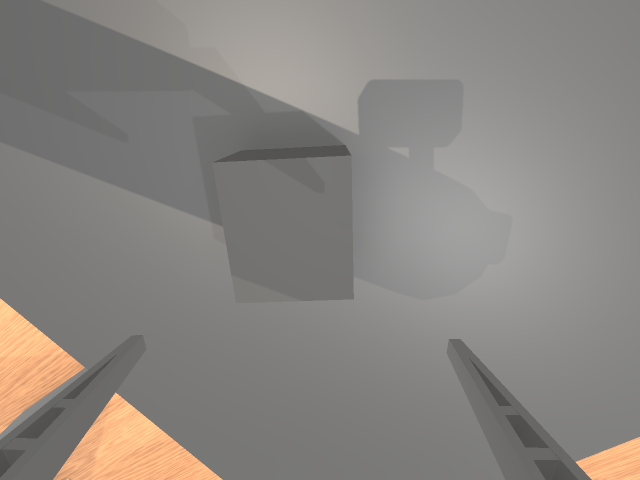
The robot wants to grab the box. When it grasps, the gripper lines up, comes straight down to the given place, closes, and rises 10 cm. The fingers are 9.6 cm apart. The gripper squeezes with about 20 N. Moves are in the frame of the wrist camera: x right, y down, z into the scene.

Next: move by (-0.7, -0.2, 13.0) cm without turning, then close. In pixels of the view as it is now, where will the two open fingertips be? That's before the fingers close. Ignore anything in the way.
(233, 282) and (366, 283)

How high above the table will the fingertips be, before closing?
2.8 cm

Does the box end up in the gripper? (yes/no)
no

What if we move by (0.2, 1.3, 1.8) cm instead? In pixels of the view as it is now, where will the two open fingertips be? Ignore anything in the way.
(175, 363) and (434, 366)

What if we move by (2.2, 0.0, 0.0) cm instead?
(212, 342) and (517, 345)
